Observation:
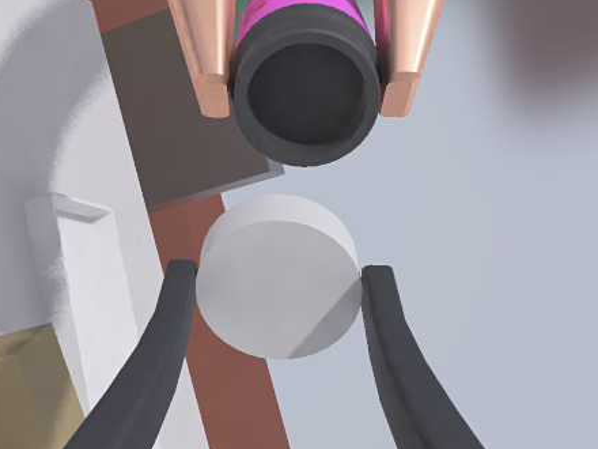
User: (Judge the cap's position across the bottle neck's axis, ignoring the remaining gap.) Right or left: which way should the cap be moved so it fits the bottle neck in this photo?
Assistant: right
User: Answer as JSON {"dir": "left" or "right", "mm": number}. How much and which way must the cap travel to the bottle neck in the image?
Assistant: {"dir": "right", "mm": 6.1}
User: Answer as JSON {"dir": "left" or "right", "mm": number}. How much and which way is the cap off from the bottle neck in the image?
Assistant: {"dir": "left", "mm": 6.1}
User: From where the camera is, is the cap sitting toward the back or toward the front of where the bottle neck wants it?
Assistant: back
